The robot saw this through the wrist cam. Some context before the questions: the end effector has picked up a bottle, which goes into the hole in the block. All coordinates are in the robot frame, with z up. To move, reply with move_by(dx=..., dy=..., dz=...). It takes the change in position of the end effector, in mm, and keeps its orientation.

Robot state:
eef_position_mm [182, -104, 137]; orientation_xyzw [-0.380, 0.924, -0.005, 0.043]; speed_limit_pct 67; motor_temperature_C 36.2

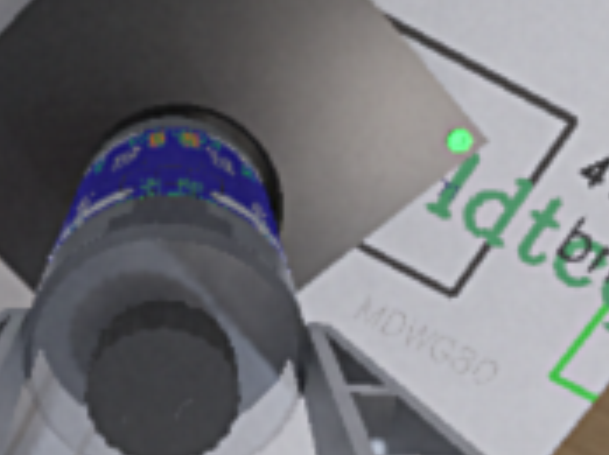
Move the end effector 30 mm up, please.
move_by(dx=0, dy=0, dz=30)
